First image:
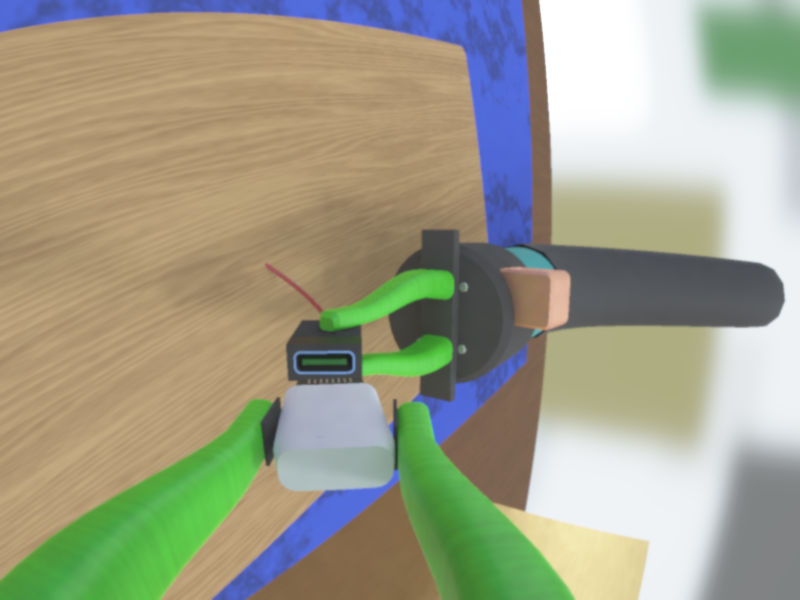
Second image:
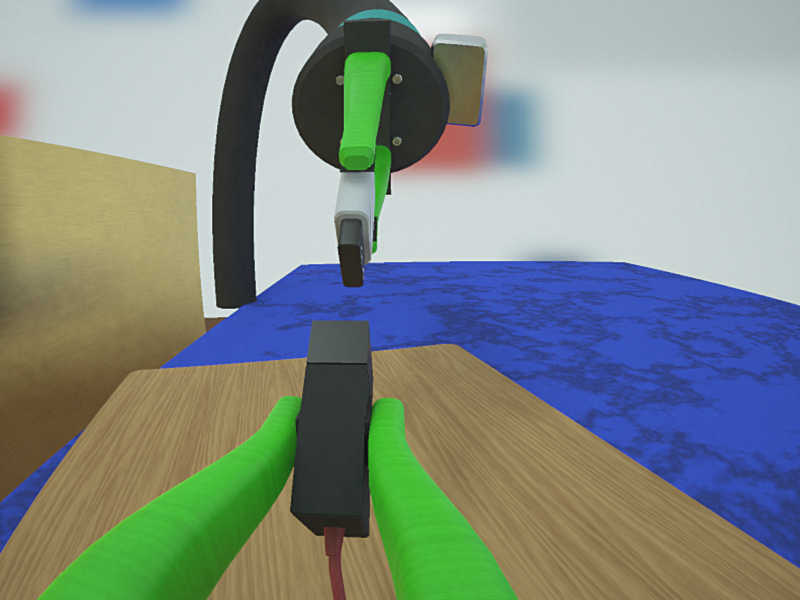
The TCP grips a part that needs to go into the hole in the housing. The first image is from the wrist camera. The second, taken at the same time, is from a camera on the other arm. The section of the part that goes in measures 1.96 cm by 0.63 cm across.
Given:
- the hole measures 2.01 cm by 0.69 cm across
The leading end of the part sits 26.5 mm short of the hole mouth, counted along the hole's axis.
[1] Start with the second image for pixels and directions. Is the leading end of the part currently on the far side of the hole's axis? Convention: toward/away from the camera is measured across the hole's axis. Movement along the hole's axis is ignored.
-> no

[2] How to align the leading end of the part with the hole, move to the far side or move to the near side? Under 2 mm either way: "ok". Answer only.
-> far side

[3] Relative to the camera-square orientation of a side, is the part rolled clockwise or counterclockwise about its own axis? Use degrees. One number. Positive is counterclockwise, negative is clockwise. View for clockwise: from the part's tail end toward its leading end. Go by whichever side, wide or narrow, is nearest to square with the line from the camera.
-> -8

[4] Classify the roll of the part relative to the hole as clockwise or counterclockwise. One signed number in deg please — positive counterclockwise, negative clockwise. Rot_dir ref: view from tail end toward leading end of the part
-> 0

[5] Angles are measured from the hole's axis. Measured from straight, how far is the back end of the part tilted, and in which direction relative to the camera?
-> 5°, toward the camera

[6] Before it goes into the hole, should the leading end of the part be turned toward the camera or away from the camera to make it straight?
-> toward

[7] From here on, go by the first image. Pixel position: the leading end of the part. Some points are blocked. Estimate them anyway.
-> (330, 388)

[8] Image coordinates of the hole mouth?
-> (324, 362)

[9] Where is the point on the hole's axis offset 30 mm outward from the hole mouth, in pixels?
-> (316, 393)

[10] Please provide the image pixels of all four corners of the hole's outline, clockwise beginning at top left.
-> (295, 353), (352, 352), (353, 371), (296, 372)

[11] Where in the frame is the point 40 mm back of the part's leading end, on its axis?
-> (334, 454)

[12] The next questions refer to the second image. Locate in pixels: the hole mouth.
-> (345, 351)

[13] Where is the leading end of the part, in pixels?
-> (350, 267)

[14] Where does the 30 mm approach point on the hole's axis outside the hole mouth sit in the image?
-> (352, 267)

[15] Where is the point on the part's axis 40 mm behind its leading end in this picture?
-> (359, 180)

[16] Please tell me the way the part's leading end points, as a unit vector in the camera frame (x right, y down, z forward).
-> [-0.01, 0.82, -0.57]

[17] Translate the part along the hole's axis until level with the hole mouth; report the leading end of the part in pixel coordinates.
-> (344, 343)

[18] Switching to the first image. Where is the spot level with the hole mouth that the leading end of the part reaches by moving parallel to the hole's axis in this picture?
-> (334, 362)

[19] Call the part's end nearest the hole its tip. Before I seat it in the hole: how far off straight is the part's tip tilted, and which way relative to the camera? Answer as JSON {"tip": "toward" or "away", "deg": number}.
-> {"tip": "away", "deg": 2}

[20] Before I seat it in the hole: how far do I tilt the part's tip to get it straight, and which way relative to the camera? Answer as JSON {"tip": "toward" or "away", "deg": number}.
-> {"tip": "toward", "deg": 2}

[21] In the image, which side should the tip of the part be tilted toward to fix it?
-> Right

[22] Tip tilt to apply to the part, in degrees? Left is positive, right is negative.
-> -4°
